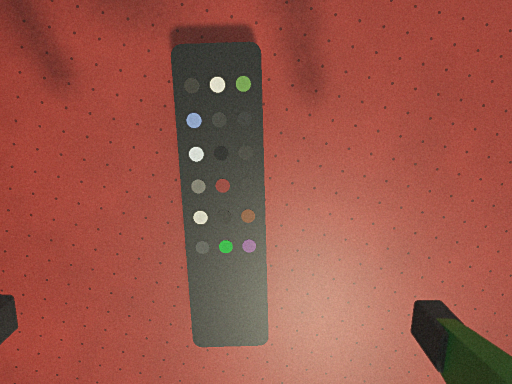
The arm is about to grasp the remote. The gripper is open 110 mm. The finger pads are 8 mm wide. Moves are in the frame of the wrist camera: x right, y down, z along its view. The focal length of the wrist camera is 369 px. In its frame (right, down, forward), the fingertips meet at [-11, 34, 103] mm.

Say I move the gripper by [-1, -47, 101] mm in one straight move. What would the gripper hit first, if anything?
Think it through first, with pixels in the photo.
Path of the gripper's tip: [215, 314] to [234, 168]
Height above the table: 102 mm to -7 mm
After 106 mm, a finger hits the table at [336, 182].
Answer: The table

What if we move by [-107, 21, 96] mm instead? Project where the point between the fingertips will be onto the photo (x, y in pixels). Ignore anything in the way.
[36, 294]

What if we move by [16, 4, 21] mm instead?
[271, 305]
